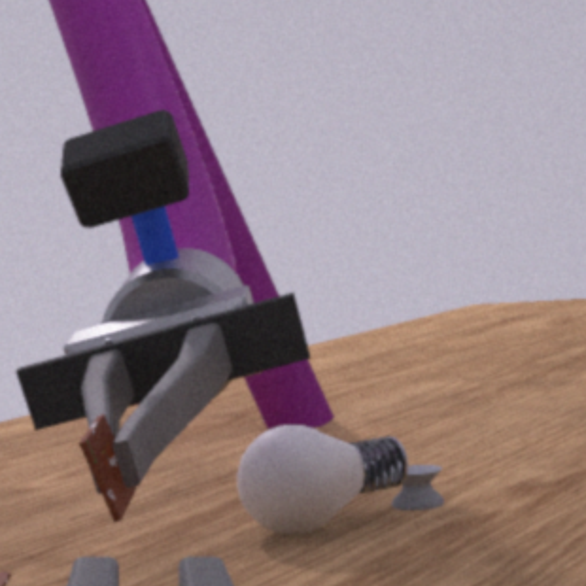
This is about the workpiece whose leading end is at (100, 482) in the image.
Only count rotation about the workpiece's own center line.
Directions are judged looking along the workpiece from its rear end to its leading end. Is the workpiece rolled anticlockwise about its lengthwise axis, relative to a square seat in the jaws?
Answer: no
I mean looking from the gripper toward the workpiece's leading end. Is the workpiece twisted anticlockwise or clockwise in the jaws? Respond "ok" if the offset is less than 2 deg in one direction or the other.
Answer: clockwise
